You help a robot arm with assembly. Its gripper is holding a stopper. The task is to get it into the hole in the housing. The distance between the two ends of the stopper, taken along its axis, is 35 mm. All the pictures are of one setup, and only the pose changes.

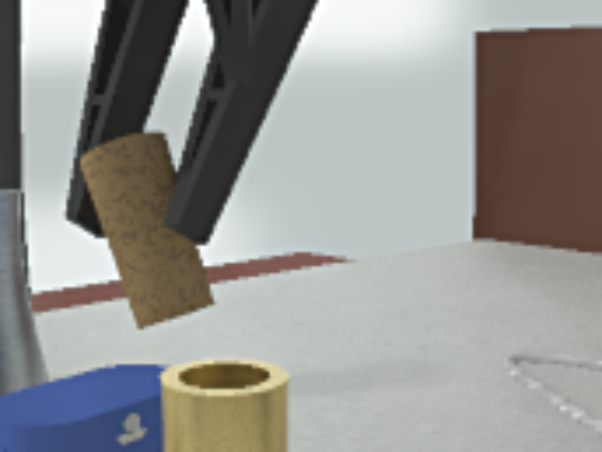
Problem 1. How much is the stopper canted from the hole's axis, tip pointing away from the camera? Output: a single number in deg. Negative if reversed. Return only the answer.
-13

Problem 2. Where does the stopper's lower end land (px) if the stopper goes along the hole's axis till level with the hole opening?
(178, 366)

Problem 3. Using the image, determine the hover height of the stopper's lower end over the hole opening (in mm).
10.2 mm

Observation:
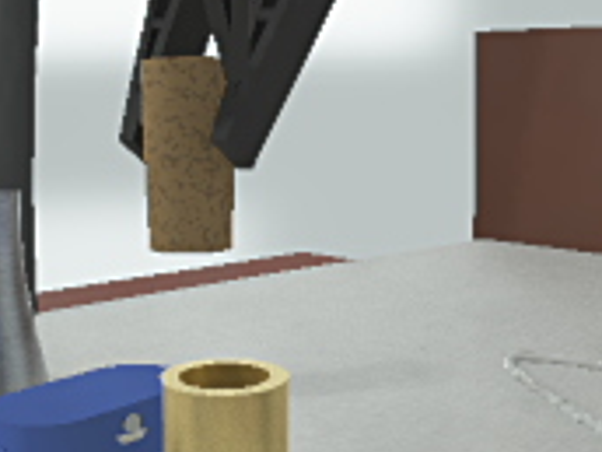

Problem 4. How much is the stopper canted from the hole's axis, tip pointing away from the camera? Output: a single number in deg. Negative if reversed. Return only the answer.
0

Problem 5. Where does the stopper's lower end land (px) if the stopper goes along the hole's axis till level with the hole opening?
(194, 371)

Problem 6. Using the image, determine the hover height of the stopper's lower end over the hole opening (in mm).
24.3 mm

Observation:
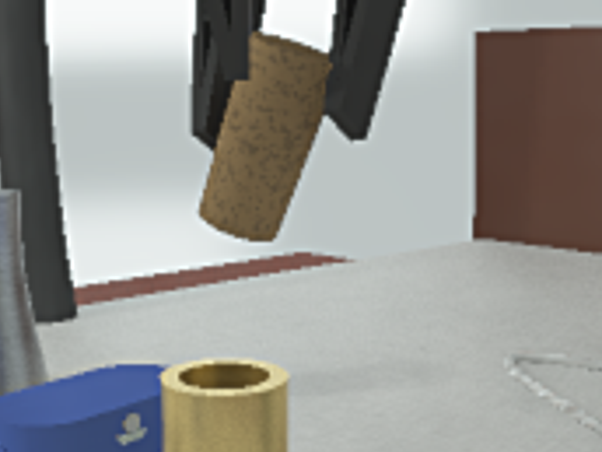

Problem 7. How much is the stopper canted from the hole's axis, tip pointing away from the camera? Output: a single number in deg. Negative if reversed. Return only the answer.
+14

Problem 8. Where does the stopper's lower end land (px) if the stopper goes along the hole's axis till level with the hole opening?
(239, 367)

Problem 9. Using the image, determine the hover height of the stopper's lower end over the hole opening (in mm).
28.7 mm

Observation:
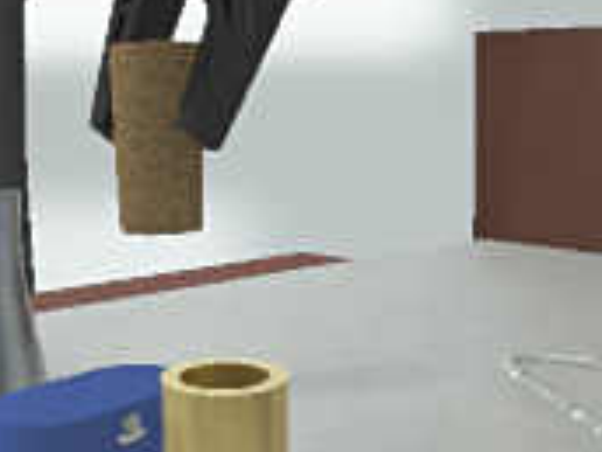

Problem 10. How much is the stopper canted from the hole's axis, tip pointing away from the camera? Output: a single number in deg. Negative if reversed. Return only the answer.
0

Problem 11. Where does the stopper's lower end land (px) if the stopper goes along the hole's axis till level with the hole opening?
(165, 368)

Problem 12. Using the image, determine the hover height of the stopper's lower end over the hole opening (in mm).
27.5 mm

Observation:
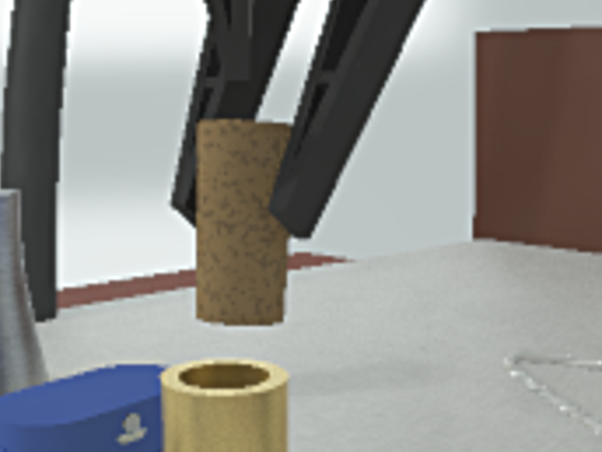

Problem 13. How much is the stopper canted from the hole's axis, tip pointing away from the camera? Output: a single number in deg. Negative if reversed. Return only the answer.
-5

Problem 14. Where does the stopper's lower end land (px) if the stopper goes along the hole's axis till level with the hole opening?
(241, 383)

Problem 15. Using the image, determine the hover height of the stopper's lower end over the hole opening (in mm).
12.2 mm

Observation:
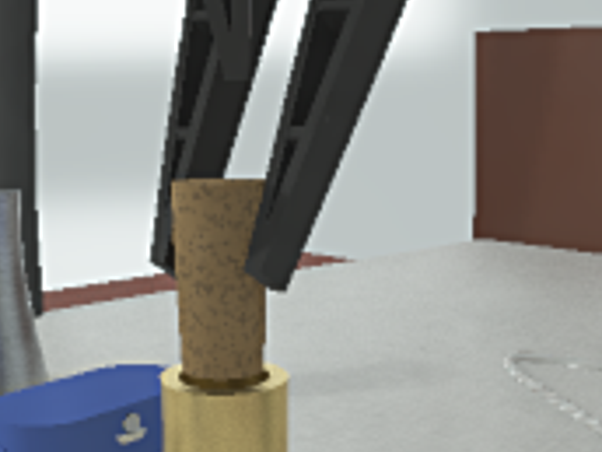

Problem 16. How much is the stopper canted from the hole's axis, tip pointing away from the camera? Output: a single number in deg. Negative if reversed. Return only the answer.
0

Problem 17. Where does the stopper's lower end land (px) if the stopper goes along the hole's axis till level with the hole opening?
(223, 375)

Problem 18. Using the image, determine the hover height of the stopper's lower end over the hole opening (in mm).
1.6 mm

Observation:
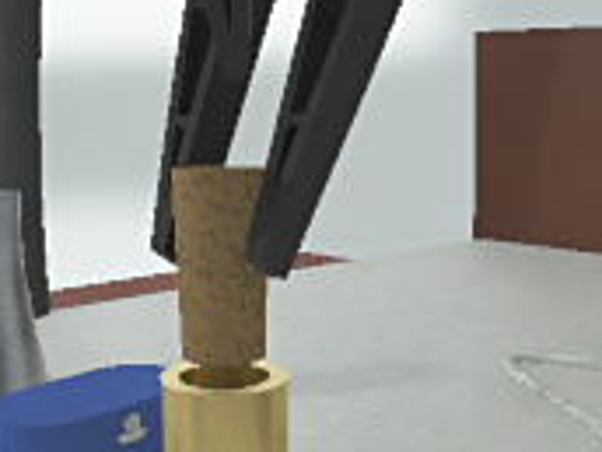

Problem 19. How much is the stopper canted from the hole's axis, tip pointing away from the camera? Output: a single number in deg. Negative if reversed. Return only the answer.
0

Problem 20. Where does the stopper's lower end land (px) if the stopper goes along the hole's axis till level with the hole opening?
(224, 375)

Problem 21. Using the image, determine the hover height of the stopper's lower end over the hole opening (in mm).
4.0 mm

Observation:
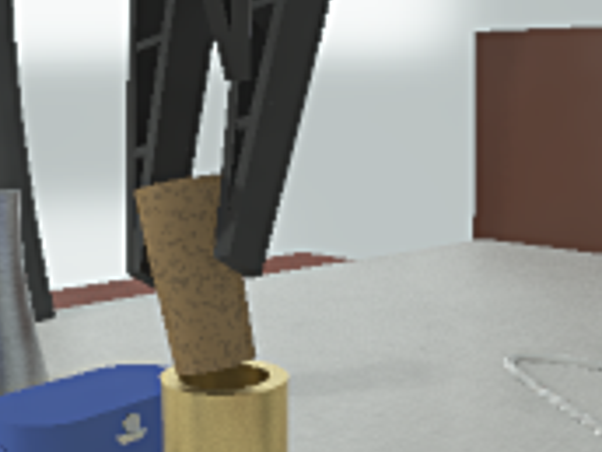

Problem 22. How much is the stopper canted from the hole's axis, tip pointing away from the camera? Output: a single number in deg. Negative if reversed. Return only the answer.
-8

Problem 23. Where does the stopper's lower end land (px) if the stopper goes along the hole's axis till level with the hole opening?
(216, 374)

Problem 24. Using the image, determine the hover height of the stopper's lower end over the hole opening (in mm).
1.9 mm
